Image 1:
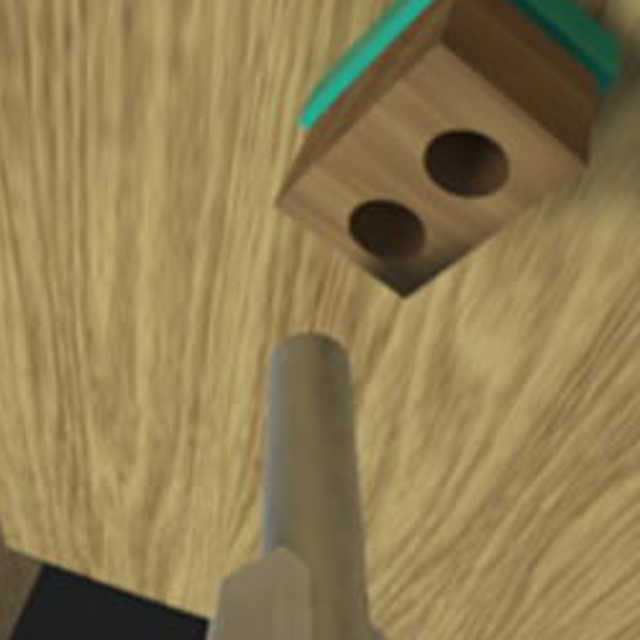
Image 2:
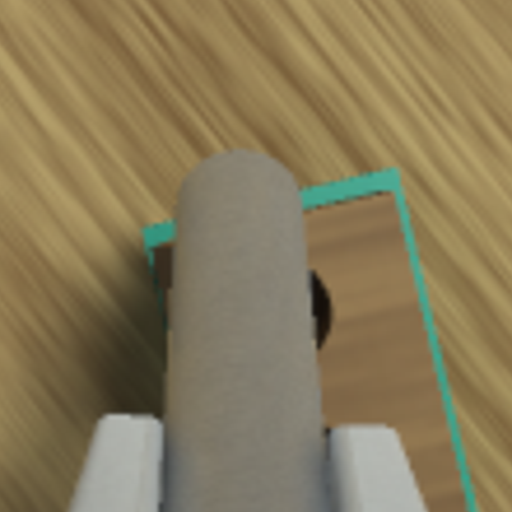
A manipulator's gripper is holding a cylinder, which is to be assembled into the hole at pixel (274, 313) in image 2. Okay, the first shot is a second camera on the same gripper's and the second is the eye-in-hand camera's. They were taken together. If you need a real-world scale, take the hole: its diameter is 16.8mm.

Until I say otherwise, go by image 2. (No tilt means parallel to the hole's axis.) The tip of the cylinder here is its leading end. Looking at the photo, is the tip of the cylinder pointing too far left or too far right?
It's pointing too far left.

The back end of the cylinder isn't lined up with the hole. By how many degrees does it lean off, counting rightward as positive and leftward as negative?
+2°

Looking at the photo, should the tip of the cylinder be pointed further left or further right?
It should be pointed further right.

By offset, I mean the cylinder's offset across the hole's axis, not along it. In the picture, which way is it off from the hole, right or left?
left

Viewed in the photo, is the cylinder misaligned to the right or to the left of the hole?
Left

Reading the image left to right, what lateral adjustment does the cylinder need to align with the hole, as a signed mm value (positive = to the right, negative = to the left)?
+4.6 mm

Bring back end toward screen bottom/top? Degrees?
Toward screen top, 23°

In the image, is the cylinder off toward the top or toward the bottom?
Top

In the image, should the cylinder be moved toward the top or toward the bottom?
Bottom
